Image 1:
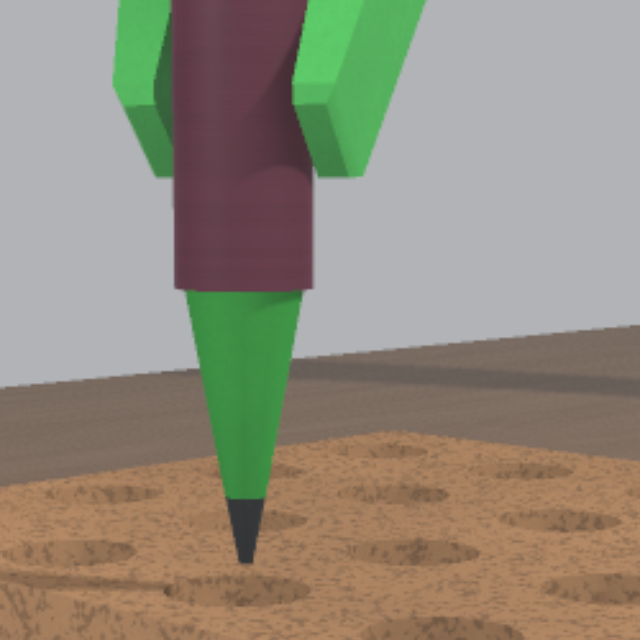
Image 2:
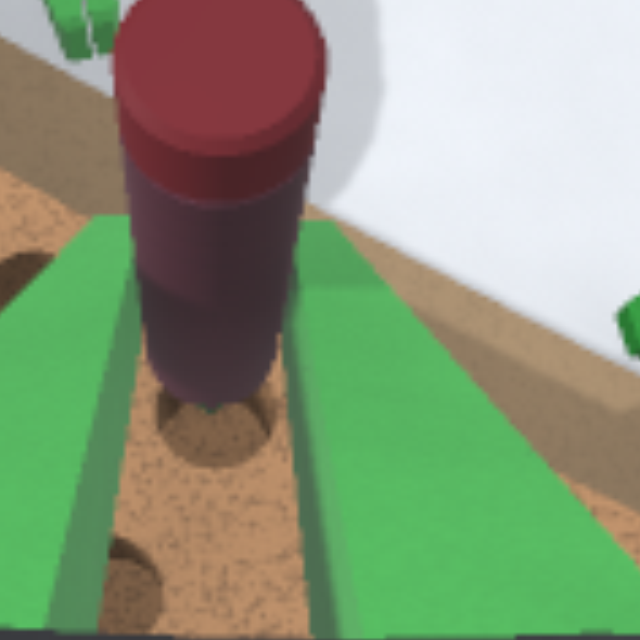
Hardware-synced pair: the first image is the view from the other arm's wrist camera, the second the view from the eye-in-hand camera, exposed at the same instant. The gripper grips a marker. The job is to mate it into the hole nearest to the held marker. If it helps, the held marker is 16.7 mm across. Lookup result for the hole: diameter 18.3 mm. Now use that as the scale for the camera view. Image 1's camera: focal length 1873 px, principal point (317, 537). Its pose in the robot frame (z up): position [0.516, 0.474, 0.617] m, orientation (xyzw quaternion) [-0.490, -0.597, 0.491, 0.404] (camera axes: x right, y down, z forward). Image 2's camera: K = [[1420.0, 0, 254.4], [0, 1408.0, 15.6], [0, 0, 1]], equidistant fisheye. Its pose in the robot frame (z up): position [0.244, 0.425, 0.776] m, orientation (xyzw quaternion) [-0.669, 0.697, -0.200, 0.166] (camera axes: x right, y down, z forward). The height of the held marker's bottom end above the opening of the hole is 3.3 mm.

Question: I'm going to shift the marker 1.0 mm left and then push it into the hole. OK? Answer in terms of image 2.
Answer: No. That move goes the wrong way. Shift the marker 1.0 mm right. Then push it straight in.
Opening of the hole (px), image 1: (237, 590)
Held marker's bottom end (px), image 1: (245, 563)
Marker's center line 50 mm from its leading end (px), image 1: (243, 149)
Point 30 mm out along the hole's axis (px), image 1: (235, 346)
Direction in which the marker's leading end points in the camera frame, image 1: [0.00, 0.98, 0.19]
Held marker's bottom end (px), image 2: (209, 408)
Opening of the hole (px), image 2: (215, 411)
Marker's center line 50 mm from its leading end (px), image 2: (212, 304)
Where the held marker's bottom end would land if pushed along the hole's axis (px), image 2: (209, 413)
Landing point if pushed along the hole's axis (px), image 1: (246, 589)

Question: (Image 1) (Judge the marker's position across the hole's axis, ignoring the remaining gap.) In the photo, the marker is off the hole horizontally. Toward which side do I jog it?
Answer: The left side
